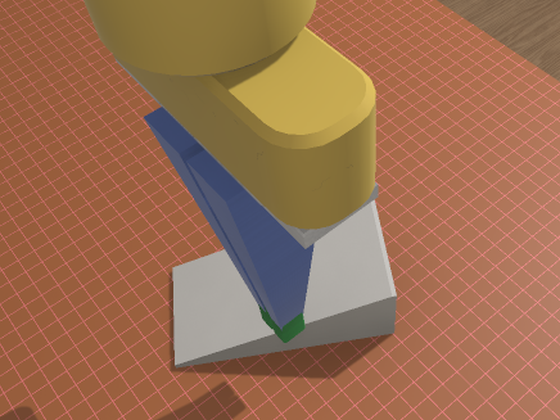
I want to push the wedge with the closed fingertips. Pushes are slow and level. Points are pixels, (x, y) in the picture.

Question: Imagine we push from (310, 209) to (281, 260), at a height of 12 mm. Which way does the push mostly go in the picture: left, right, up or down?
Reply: down

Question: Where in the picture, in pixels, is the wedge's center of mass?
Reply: (307, 283)

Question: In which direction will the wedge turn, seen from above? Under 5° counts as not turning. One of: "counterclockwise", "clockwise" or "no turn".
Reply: counterclockwise
